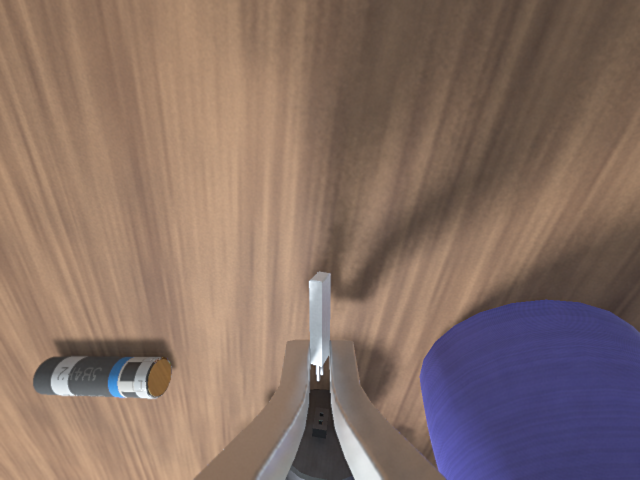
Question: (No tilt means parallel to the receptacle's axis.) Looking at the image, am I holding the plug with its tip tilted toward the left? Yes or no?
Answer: No
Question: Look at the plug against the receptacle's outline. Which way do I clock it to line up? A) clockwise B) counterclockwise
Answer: B
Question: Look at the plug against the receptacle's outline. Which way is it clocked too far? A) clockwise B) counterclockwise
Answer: A
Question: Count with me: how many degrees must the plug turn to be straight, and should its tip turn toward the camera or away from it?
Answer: 12 degrees, away from the camera.
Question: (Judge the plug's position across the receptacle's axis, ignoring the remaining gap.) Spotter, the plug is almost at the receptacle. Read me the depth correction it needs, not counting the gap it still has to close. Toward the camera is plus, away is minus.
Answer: +1.6 mm
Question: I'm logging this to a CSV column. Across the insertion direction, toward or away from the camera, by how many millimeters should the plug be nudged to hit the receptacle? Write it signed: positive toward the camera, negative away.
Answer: 1.6
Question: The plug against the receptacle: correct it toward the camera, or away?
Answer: toward the camera
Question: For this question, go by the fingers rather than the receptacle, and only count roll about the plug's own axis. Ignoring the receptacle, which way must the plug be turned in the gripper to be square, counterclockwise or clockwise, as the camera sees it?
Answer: It must be turned counterclockwise in the gripper.
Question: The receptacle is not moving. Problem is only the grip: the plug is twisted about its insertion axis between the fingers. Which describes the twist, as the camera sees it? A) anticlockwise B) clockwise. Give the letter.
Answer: B
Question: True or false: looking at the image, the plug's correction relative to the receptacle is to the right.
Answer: True
